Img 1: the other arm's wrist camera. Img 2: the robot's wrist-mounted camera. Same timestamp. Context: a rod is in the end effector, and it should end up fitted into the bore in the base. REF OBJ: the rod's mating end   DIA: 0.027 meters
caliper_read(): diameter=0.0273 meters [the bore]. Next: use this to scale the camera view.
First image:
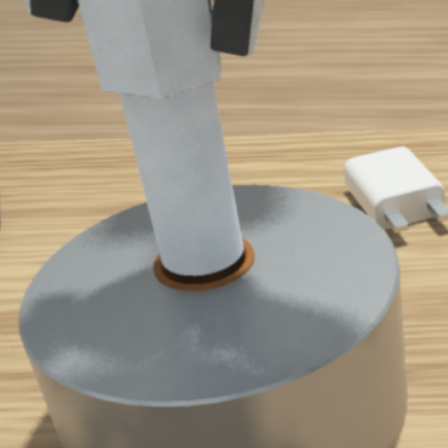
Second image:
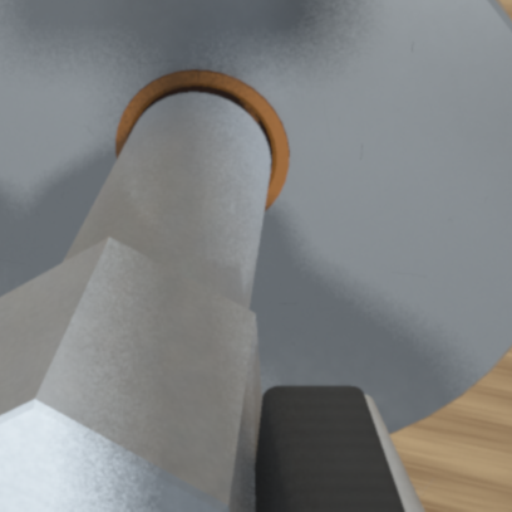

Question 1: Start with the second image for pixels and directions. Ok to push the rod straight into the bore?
Yes. It's lined up and straight, so push it straight in.

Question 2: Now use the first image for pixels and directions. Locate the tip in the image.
(202, 252)

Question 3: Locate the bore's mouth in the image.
(204, 259)

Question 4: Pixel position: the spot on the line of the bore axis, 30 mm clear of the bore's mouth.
(187, 181)

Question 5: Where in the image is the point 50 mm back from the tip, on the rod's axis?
(173, 115)

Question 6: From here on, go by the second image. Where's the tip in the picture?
(198, 159)

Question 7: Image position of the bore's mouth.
(200, 153)

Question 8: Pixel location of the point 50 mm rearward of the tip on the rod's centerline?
(147, 310)

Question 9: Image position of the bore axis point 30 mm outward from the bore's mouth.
(174, 230)

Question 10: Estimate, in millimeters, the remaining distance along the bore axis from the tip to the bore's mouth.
2.9 mm

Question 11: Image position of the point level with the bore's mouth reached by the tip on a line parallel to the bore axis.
(200, 153)

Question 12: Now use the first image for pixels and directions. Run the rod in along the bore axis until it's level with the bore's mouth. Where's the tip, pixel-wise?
(204, 259)
